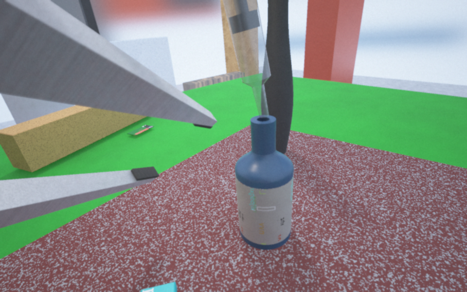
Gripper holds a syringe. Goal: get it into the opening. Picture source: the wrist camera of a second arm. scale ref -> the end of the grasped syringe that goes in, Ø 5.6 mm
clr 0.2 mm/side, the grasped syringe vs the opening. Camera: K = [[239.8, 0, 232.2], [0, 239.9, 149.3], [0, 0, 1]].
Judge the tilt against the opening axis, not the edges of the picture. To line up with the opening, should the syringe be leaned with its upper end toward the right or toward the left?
Its upper end should be leaned toward the right.
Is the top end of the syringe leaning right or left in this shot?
Left.
